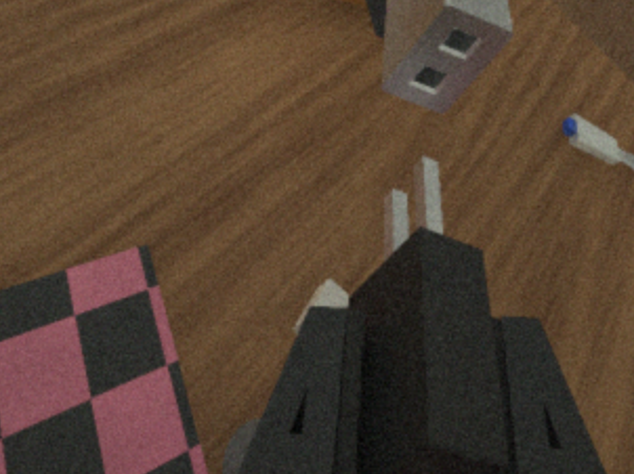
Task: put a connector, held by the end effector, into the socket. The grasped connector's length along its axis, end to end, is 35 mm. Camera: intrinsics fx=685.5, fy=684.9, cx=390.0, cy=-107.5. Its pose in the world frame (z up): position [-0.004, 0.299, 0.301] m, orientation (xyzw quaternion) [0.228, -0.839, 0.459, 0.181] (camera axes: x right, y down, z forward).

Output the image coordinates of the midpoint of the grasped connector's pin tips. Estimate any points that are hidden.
x=410, y=180
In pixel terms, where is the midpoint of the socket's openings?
x=445, y=62
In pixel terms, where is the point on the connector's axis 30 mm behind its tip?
x=418, y=430
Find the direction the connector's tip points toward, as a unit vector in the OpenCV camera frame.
[0.00, -0.50, 0.87]
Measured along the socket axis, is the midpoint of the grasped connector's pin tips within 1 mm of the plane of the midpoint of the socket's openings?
no
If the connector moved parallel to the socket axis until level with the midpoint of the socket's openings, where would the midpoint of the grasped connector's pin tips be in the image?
x=410, y=144
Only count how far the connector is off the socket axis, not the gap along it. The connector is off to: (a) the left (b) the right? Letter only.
a
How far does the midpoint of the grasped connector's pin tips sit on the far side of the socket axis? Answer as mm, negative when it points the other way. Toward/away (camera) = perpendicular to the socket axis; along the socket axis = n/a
17.4
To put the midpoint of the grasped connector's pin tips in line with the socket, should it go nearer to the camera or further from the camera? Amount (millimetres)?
nearer, 17.4 mm
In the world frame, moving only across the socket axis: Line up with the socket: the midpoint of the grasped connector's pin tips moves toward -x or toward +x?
+x
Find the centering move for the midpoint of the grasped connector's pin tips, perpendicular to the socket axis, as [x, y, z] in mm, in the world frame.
[5.4, 0.4, 17.2]
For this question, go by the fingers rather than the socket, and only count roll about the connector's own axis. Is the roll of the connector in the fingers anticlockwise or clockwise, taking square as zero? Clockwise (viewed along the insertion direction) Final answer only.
clockwise
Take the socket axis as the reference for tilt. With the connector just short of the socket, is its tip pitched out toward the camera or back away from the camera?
Back away from the camera
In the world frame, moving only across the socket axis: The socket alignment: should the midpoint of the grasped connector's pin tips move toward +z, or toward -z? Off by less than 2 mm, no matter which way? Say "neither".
+z
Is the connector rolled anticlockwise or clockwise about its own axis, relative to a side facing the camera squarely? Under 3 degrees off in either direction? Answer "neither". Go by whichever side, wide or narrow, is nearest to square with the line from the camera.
clockwise
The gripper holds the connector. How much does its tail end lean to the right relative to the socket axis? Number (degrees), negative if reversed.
2
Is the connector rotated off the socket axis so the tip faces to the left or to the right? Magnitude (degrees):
left, 2 degrees
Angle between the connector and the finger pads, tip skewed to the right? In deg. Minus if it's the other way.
-2
